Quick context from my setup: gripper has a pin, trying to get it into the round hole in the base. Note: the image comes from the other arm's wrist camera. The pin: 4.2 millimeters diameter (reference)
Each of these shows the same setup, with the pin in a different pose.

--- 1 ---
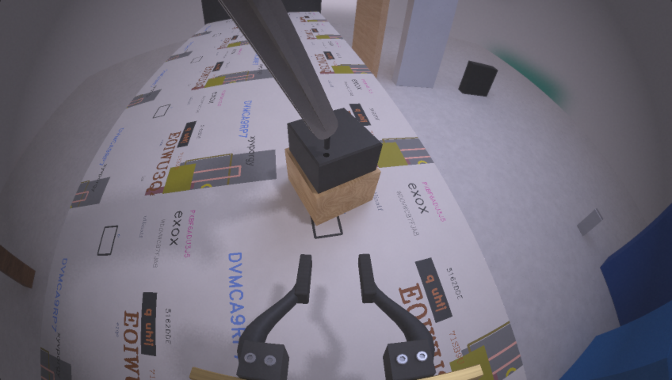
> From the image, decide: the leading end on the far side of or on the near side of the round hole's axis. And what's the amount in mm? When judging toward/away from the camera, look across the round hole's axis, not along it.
0.0 mm

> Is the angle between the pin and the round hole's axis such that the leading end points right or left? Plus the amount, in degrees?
0°

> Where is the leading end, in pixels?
(326, 148)

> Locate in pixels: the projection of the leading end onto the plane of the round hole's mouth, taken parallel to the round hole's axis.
(326, 155)

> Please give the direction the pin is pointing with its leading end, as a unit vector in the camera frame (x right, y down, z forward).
[-0.07, 0.62, 0.78]

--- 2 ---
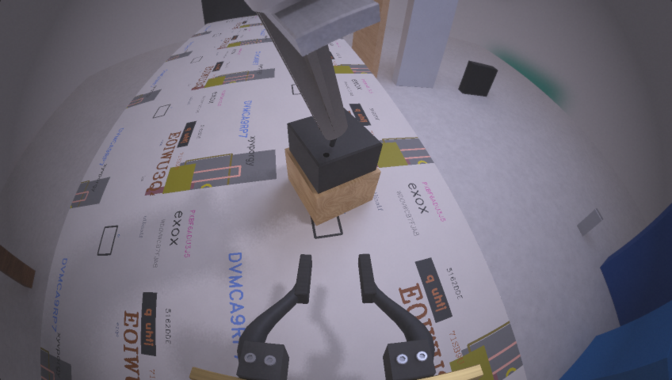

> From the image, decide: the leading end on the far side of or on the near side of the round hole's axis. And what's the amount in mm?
6.5 mm to the far side

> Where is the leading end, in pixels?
(331, 145)

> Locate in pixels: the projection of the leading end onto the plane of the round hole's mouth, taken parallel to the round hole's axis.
(331, 149)

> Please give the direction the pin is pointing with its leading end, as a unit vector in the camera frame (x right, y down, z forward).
[-0.20, 0.47, 0.86]

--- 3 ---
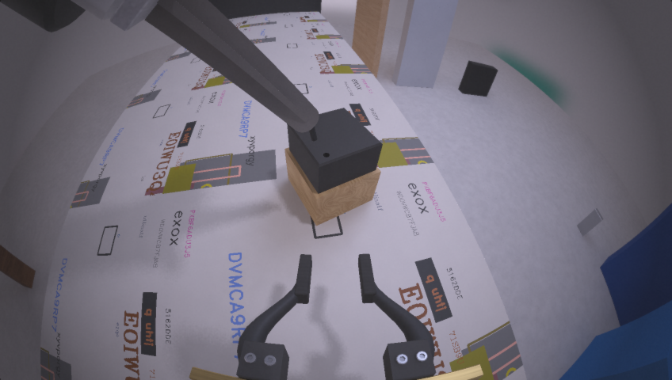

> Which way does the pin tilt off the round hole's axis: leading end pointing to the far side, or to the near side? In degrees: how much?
4° to the far side

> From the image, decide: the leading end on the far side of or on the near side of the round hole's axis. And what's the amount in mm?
5.1 mm to the near side

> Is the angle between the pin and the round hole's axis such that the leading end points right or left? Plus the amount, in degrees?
10° right

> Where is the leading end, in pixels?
(314, 139)

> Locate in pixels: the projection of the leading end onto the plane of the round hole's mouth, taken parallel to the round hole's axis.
(314, 159)

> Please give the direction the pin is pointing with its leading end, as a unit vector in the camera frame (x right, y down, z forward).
[0.11, 0.55, 0.83]
